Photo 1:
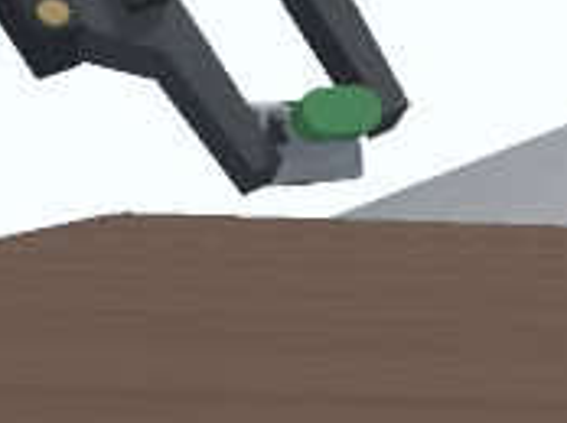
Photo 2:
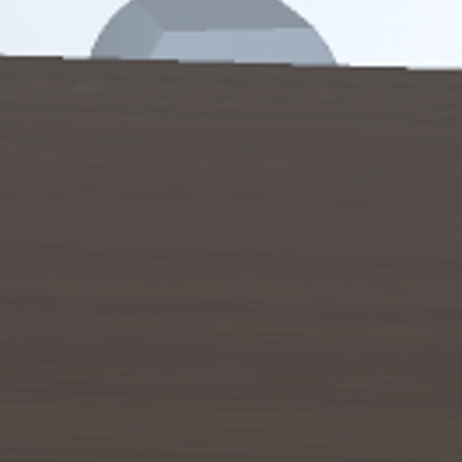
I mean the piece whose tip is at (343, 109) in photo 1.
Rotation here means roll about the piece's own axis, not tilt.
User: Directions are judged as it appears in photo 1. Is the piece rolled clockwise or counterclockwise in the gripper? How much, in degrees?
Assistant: 21 degrees clockwise

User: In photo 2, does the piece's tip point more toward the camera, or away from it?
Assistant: Away
